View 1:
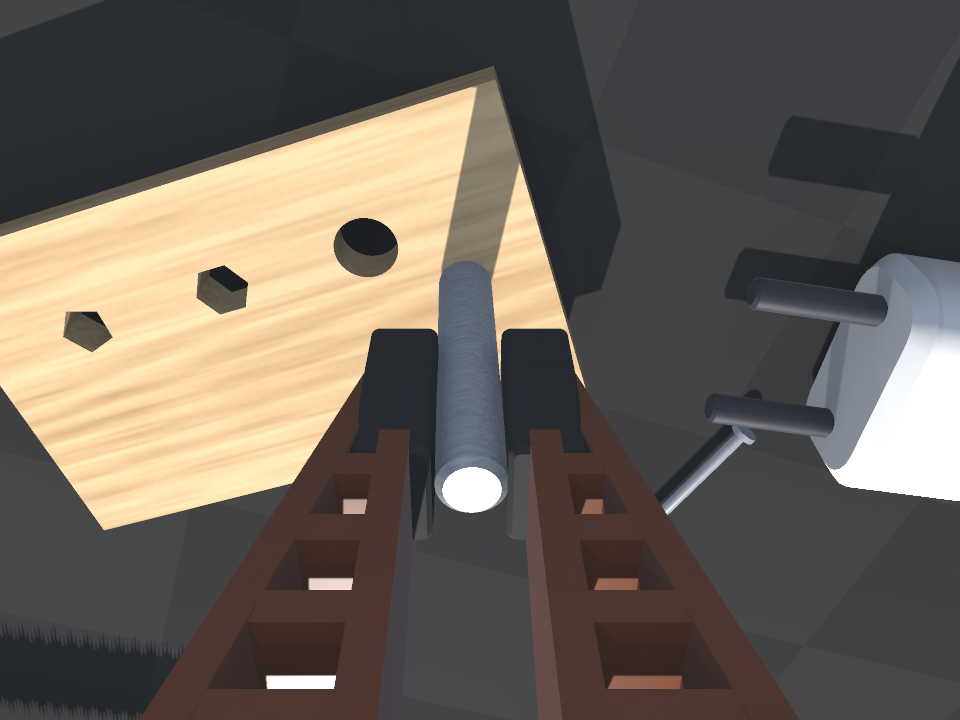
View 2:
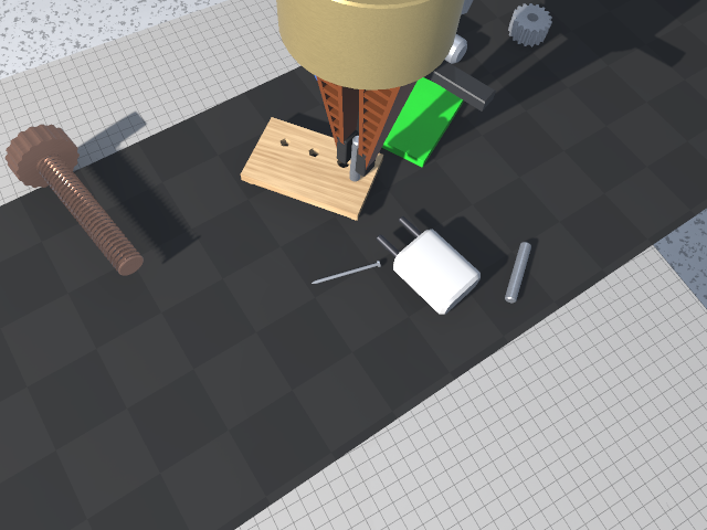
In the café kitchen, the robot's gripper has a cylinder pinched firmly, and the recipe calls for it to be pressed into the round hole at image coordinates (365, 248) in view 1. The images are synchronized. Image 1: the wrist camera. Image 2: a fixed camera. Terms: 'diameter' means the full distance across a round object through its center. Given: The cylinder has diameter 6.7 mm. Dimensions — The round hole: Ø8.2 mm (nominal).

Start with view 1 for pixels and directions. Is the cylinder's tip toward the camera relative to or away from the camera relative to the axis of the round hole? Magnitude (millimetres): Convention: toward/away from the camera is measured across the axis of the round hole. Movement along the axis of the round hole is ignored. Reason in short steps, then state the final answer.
View 1: leading end at (465, 282), round hole at (365, 248)
View 2: leading end at (354, 177), round hole at (343, 162)
Let g be the gap along the axis, d the offset away from view 1's camera, and s the offset to the right in view 1
s ≈ 13.0 mm
In view 1 it looks 1.0 mm out along the axis: 0.43 g + 0.9 d - 0.13 s = 1.0
In view 2 it looks -9.0 mm out along the axis: 0.57 g - 0.59 d - 0.57 s = -9.0
Solving: g = 0.2 mm, d = 2.9 mm
Answer: Away, 2.9 mm
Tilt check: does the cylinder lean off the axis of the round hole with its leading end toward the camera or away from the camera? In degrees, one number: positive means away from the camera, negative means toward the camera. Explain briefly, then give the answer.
Leading end at (465, 282)
30 mm back along its center line: (469, 421)
If it were straight, that would be at (463, 418)
The difference has a component of 2.4 px away from the camera
At about 8.24 px/mm, that's 2.4 / 8.24 = 0.3 mm
Its rear end leans asin(0.3 / 30) = 1° that way, so its leading end points toward the camera
Answer: -1
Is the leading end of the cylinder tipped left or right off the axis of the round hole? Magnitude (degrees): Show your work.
Leading end at (465, 282)
30 mm back along its center line: (469, 421)
If it were straight, that would be at (463, 418)
The difference has a component of 6.5 px right
At about 10.05 px/mm, that's 6.5 / 10.05 = 0.6 mm
Its rear end leans asin(0.6 / 30) = 1° that way, so its leading end points left
Answer: Left, 1°
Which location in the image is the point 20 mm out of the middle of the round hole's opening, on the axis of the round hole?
(346, 326)
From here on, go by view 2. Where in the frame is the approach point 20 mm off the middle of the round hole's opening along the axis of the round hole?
(344, 143)
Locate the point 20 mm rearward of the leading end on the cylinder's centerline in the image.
(356, 159)
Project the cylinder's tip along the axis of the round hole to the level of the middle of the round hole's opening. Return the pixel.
(354, 177)
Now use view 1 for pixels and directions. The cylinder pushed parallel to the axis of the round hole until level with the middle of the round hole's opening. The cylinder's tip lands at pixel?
(465, 281)
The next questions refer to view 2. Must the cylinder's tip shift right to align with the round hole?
No
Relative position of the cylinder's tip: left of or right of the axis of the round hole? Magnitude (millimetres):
Right, 7.6 mm
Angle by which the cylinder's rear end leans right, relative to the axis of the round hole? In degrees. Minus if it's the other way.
+1
